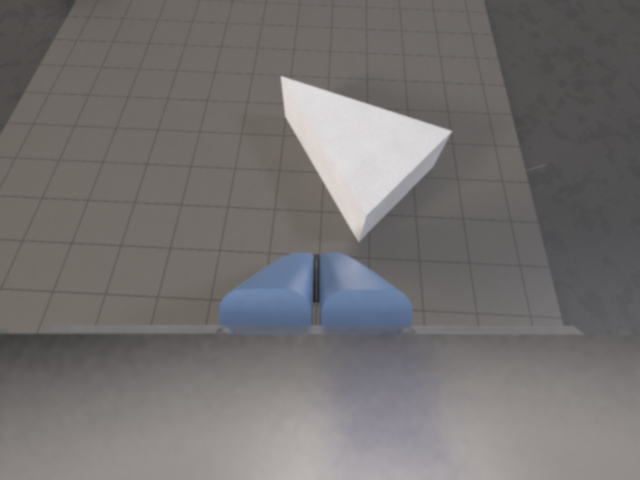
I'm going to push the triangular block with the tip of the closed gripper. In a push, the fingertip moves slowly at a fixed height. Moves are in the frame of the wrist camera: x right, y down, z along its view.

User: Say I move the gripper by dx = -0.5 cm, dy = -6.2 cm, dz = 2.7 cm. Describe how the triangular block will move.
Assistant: It slides, and turns clockwise by about 15° (seen from above).
